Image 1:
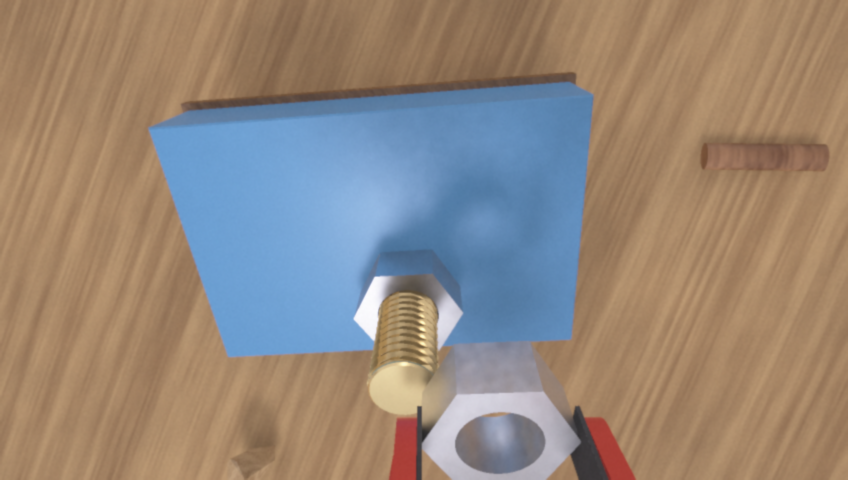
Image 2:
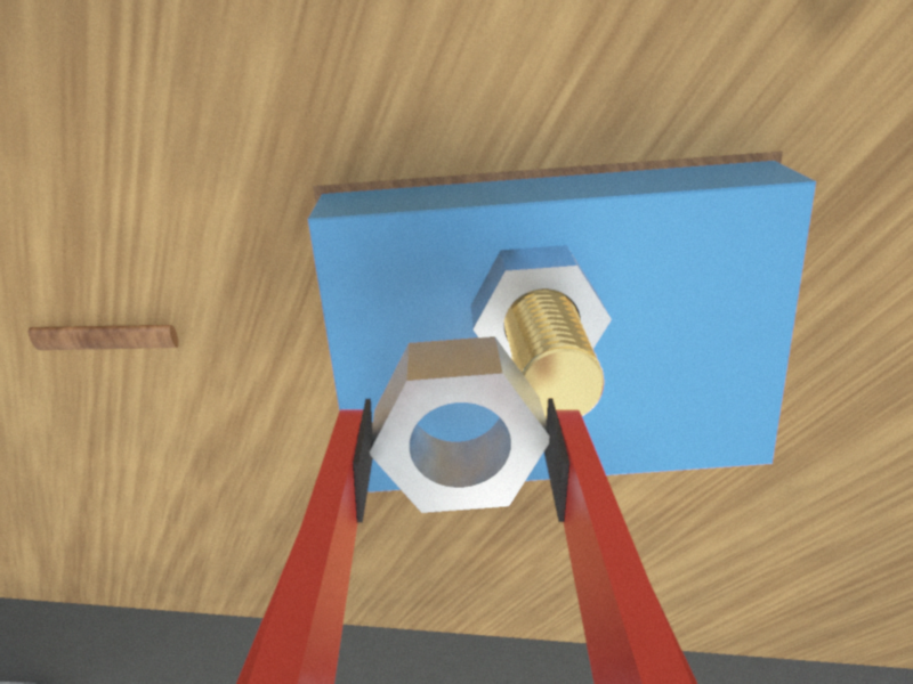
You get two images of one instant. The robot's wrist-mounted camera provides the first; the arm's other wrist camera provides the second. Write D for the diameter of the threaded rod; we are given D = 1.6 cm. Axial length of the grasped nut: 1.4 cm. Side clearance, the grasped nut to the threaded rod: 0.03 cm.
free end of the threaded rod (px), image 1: [402, 390]
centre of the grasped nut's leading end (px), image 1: [491, 389]
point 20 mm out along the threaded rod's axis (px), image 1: [396, 475]
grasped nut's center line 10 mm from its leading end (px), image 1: [497, 428]
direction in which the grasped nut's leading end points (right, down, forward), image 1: [0.03, -0.45, 0.89]
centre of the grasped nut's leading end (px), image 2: [457, 403]
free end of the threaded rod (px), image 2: [562, 387]
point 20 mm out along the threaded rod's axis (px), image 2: [582, 451]
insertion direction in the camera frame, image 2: [-0.02, -0.44, 0.90]
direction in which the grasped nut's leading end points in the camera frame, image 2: [-0.04, -0.44, 0.90]
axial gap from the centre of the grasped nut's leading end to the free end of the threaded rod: 1.5 mm
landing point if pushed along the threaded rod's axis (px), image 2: [456, 398]
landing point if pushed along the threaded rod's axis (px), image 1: [491, 383]
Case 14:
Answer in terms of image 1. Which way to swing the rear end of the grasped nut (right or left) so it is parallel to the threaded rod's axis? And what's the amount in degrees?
right, 1°
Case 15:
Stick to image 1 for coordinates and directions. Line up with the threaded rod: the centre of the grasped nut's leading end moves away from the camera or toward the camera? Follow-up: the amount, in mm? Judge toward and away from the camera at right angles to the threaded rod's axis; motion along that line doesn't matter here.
away, 1.2 mm
